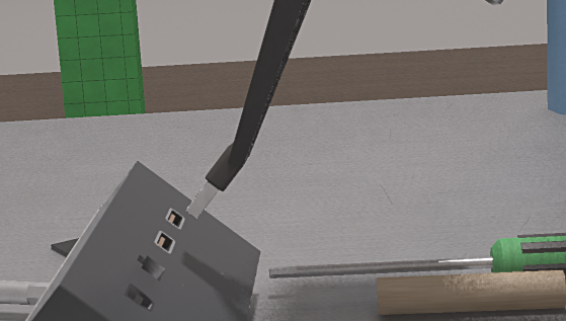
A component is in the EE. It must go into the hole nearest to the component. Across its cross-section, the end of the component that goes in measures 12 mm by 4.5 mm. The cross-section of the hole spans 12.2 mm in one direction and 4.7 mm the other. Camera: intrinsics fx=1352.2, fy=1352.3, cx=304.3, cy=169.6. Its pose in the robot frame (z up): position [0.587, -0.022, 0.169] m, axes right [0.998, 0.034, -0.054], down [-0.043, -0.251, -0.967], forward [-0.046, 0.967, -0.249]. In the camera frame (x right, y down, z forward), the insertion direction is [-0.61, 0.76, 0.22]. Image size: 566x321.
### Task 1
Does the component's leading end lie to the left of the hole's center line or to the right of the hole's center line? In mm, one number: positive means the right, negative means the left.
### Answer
1
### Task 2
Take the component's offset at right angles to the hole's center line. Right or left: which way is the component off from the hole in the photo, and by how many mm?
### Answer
Right, 1 mm
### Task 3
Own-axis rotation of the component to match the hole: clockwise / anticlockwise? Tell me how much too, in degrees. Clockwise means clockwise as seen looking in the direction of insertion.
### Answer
Anticlockwise, 4°
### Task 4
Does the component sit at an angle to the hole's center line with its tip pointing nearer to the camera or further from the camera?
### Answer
Nearer
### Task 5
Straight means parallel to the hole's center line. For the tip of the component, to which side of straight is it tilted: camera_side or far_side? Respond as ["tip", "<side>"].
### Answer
["tip", "camera_side"]
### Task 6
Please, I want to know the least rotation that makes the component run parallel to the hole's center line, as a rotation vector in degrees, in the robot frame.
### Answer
[8, 0, -7]
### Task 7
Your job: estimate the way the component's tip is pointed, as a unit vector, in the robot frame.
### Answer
[-0.64, -0.18, -0.75]
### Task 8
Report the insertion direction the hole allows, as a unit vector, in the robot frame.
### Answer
[-0.65, 0.00, -0.76]
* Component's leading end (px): (192, 213)
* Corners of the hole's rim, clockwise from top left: (161, 232), (173, 240), (168, 252), (156, 243)
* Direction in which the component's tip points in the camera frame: [-0.60, 0.80, 0.05]
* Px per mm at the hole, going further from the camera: 1.0
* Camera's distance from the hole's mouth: 44.3 cm
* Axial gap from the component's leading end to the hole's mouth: 13 mm
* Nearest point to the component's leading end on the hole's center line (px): (189, 211)
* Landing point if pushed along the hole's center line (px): (168, 244)
